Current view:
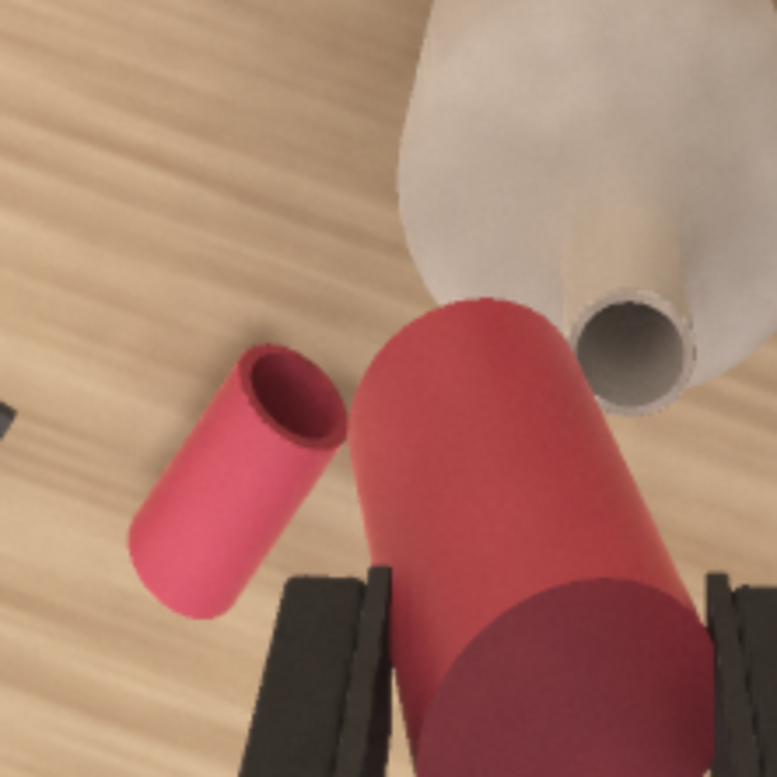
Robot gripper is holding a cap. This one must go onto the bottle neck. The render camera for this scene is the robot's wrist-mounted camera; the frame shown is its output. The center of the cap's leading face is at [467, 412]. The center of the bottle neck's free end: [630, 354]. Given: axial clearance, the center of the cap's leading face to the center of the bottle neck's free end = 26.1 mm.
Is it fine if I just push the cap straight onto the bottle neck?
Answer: No. Swing the cap's back end 15.8° left, pivoting on its leading end. Move the cap 14.2 mm right and 11.4 mm to the far side. Then slide it straight on.
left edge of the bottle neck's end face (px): [564, 354]
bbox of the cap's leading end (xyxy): [347, 296, 581, 528]
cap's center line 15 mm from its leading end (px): [514, 554]
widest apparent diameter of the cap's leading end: 252 px
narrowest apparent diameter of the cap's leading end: 212 px
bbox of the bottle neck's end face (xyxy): [564, 290, 696, 418]
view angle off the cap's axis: 36.6°
